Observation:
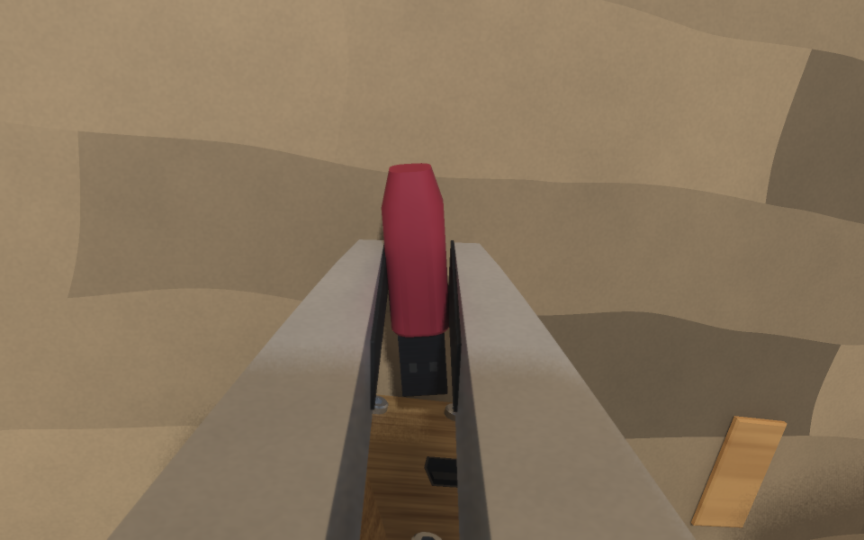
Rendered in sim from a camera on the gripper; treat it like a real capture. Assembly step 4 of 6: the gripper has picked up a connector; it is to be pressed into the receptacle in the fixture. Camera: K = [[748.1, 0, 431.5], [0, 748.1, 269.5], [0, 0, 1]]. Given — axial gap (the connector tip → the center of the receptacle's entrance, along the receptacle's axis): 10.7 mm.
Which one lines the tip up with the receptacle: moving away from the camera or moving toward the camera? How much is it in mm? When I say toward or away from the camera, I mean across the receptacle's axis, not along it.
Toward, 7.6 mm
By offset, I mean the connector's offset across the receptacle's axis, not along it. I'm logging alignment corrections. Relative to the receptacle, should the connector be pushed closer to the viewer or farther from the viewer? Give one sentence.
It should be pushed closer to the viewer.
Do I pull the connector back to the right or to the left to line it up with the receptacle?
right
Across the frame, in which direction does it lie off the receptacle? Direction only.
left
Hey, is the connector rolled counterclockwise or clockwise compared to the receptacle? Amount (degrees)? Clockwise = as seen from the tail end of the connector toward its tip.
Clockwise, 14.3°
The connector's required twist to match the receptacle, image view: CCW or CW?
CCW
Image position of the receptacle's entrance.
(450, 472)
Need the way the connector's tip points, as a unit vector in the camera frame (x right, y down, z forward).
[0.06, 0.94, 0.34]
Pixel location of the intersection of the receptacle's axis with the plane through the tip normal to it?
(467, 418)
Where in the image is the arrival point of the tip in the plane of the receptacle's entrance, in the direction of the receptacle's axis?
(410, 437)
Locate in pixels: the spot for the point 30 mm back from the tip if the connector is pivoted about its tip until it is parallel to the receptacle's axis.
(469, 229)
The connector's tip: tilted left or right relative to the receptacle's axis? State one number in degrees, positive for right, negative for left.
17.2
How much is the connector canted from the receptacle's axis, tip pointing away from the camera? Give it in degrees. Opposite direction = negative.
5.9
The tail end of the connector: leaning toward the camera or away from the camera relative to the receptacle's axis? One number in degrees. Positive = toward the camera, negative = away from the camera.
5.9
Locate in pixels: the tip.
(425, 386)
